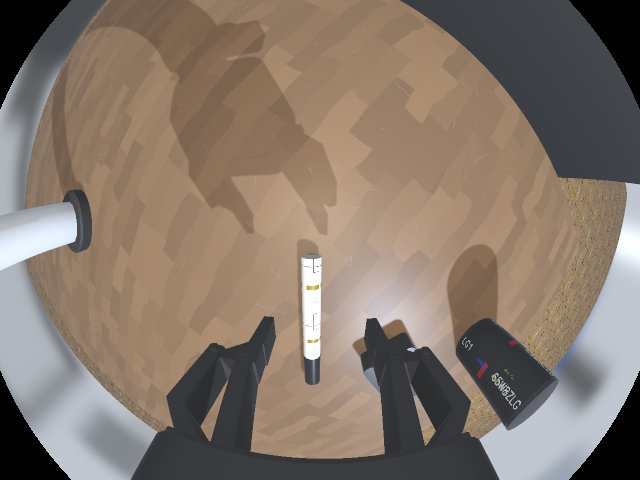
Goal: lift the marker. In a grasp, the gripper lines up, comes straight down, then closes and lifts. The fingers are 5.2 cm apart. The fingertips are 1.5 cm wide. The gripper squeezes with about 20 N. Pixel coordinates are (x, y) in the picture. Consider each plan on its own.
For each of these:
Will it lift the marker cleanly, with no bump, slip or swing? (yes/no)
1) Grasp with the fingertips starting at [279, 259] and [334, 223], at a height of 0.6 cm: no
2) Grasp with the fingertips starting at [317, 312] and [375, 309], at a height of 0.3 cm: no
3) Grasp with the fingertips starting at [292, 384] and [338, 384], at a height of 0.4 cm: no
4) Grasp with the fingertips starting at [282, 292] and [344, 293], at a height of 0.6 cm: yes
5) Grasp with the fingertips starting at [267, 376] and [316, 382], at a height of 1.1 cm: no
